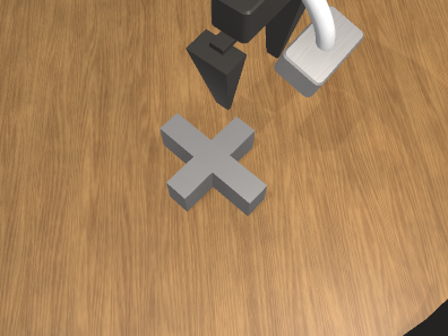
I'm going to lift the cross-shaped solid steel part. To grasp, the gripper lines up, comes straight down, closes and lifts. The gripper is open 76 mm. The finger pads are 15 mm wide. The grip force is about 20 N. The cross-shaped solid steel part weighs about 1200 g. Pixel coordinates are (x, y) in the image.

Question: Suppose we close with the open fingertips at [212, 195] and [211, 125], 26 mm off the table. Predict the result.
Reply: It's held firmly, and lifts cleanly.
